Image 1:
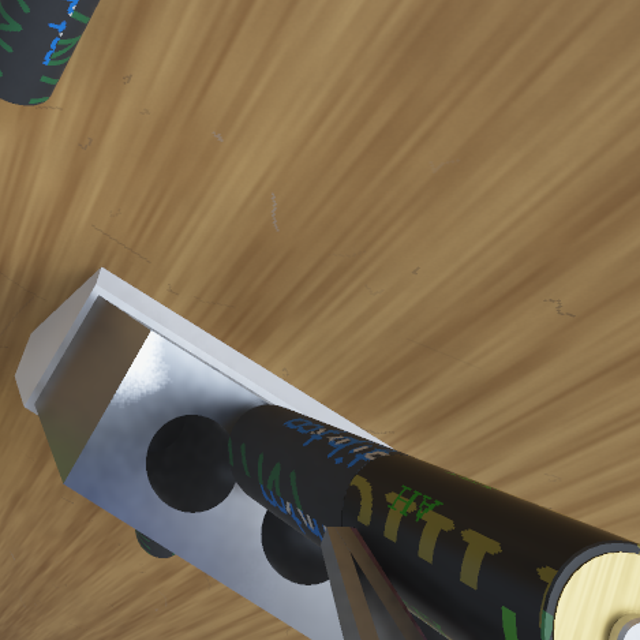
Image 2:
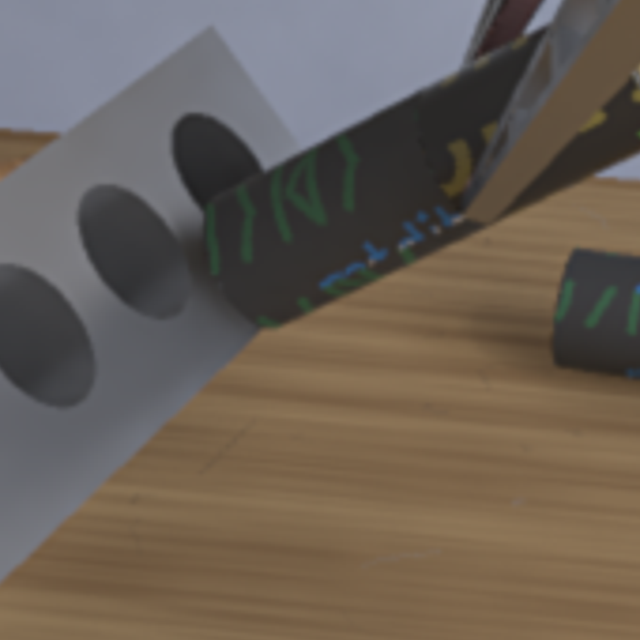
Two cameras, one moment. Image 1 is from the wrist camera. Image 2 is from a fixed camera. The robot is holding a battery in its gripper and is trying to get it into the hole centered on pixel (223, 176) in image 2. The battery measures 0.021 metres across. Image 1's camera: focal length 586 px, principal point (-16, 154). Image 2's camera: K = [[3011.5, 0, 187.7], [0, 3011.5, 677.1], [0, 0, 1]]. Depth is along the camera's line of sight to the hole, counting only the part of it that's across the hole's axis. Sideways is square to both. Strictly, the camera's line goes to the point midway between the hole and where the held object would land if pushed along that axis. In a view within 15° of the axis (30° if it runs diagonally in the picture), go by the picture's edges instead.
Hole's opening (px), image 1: (192, 463)
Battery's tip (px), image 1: (272, 454)
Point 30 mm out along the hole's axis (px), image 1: (260, 539)
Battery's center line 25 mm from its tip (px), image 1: (348, 495)
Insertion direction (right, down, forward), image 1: [-0.04, 0.08, 1.00]
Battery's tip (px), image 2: (246, 262)
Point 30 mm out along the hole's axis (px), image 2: (370, 70)
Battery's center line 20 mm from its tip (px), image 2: (357, 207)
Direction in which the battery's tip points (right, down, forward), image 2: [-0.77, 0.31, 0.56]
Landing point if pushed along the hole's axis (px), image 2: (234, 271)
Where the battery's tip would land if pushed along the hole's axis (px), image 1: (266, 449)
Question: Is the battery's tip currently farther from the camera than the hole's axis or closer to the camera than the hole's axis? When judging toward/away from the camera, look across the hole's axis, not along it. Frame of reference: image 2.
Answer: Closer
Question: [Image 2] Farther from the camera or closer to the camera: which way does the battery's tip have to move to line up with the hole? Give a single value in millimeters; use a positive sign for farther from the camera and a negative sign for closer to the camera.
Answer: +12
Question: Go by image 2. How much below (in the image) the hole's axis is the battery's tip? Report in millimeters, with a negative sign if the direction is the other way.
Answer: +12
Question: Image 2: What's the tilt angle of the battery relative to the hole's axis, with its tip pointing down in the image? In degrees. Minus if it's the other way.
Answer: -7
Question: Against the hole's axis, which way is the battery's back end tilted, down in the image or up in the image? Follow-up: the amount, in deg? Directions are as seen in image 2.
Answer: 7° down
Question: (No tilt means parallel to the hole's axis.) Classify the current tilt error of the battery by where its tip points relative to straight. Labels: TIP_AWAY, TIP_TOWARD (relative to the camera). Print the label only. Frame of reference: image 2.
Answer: TIP_TOWARD
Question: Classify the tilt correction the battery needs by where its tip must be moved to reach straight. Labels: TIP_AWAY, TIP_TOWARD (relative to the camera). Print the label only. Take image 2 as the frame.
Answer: TIP_AWAY
